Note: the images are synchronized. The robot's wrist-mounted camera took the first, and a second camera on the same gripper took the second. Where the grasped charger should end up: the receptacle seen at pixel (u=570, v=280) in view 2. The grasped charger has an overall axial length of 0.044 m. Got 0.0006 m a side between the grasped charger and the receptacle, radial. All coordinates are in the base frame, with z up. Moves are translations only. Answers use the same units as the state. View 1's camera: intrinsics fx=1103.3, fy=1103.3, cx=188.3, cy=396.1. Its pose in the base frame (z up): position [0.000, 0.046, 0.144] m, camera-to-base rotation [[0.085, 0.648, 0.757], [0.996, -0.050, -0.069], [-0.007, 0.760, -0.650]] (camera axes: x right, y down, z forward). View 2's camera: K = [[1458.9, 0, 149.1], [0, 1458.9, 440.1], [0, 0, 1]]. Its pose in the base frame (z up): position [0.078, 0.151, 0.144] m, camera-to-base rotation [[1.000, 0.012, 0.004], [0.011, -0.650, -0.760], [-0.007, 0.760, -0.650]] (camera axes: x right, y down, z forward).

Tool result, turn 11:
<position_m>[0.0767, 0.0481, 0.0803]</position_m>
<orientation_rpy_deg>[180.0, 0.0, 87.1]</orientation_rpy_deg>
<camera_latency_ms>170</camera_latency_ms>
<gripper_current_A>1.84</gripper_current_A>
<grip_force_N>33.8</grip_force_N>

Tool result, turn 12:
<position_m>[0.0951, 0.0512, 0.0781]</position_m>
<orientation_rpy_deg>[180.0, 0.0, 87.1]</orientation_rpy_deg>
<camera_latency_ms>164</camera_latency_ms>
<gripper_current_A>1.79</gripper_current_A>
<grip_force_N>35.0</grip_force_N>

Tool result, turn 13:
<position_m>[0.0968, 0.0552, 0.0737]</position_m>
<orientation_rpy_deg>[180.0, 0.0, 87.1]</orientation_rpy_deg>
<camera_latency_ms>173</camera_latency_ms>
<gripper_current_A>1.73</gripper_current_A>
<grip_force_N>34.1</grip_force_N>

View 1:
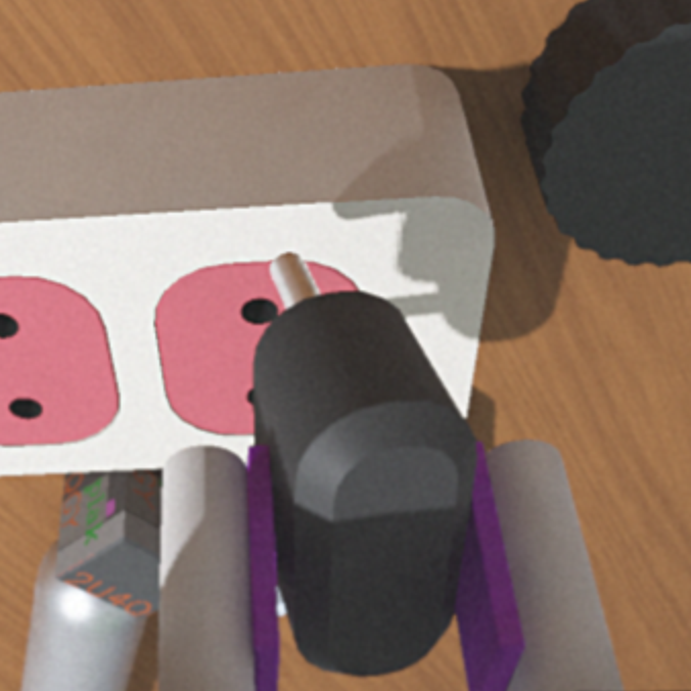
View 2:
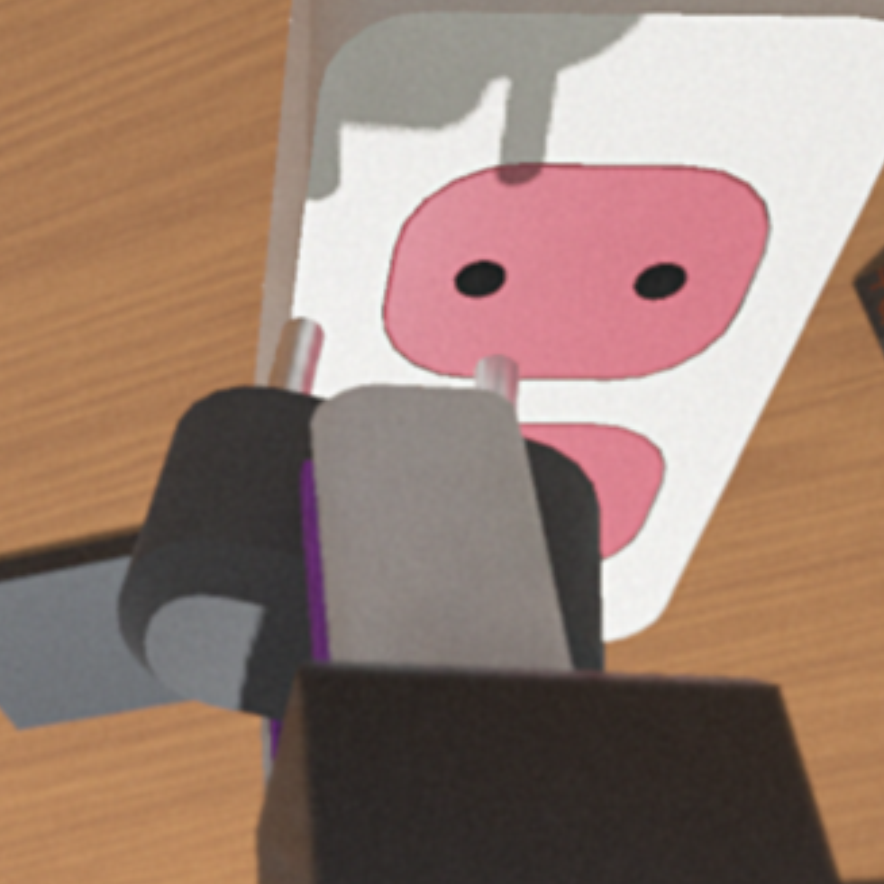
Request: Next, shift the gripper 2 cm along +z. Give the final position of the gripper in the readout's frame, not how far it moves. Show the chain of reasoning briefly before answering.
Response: Now at [0.0968, 0.0552, 0.0737]
Move by [0.0000, 0.0000, 0.0200]
x: 0.0968 + 0.0000 = 0.0968
y: 0.0552 + 0.0000 = 0.0552
z: 0.0737 + 0.0200 = 0.0937
Answer: [0.0968, 0.0552, 0.0937]
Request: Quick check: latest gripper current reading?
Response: 1.73 A
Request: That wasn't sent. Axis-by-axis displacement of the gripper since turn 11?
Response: [0.0201, 0.0071, -0.0066]
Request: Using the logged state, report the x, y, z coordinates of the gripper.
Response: [0.0968, 0.0552, 0.0737]
